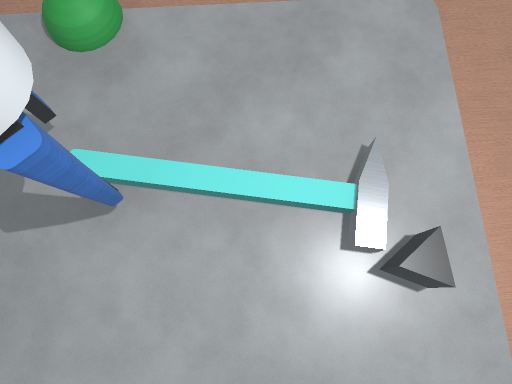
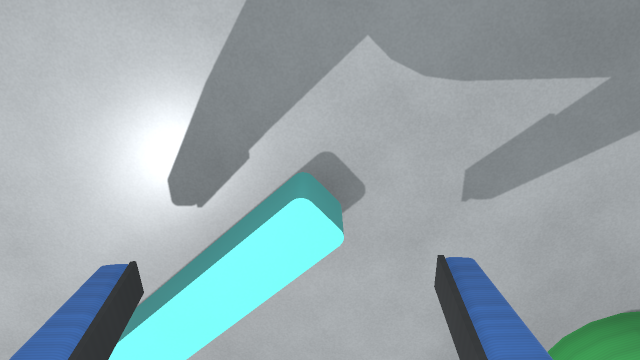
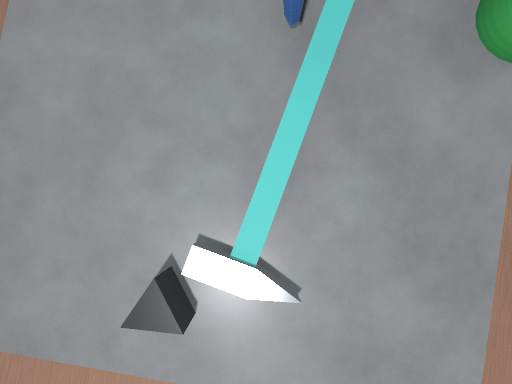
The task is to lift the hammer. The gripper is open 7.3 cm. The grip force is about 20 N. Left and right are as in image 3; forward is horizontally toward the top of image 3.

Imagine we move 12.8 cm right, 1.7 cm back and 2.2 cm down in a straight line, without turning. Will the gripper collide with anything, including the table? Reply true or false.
true
